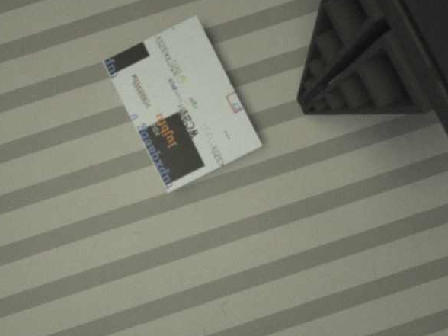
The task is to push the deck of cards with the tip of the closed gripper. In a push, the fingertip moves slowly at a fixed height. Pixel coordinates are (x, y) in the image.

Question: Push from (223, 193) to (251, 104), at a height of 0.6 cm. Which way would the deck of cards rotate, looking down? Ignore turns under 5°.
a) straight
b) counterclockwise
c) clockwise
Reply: b
